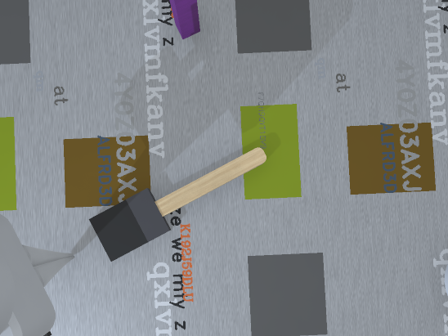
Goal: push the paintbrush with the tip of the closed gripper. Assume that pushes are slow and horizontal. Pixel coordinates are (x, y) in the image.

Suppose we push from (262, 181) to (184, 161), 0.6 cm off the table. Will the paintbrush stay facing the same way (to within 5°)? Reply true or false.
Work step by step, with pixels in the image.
In the image, it goes mostly left.
The center of mass is at (163, 207).
The push's line passes above the center of mass.
Pushing left, above the center of mass, turns it counterclockwise.
Answer: false
